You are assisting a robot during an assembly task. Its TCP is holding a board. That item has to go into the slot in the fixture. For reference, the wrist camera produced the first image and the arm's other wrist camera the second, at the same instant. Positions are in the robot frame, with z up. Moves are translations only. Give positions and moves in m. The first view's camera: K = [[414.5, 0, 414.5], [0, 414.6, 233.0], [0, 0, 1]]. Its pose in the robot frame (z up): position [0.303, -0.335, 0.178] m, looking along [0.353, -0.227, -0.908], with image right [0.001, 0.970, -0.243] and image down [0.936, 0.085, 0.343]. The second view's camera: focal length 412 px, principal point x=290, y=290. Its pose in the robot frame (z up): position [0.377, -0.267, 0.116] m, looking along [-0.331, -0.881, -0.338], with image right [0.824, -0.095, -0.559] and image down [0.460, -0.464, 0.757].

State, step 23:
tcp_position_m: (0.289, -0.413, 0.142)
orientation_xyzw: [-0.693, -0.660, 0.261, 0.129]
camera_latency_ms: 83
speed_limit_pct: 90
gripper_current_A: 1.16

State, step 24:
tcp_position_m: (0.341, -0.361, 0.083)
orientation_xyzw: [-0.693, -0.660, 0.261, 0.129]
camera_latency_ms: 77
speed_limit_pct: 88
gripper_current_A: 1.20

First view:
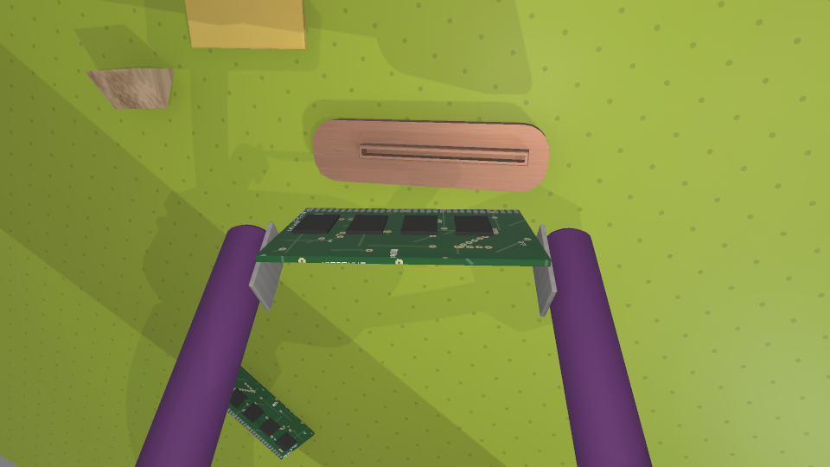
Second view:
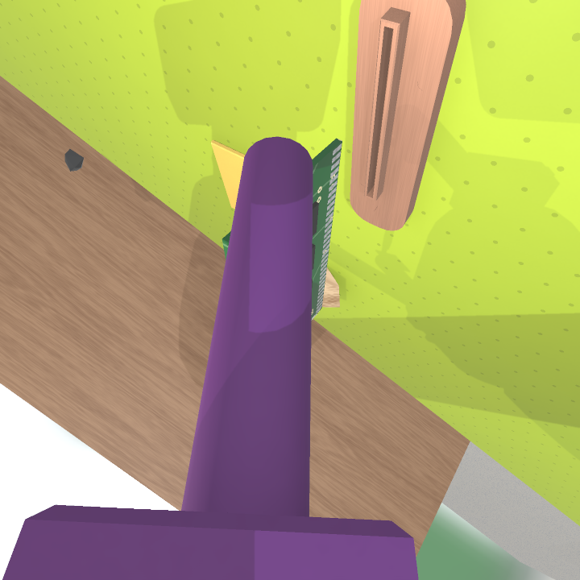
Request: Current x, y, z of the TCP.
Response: (0.341, -0.361, 0.083)
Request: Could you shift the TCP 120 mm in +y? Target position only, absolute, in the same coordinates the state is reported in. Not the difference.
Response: (0.341, -0.241, 0.083)
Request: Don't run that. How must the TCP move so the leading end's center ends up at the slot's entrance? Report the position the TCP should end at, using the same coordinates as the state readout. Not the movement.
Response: (0.332, -0.361, 0.037)
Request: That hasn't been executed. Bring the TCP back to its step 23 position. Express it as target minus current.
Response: (-0.052, -0.052, 0.059)
